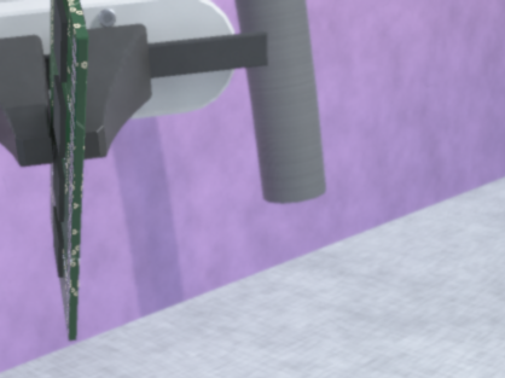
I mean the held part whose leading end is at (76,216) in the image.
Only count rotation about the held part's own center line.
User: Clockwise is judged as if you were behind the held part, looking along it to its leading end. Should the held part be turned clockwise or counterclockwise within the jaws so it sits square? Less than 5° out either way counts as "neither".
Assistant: clockwise

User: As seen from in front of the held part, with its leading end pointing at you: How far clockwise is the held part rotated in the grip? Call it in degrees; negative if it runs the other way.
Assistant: 7

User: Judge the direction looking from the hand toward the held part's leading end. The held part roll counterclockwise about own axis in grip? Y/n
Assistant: yes
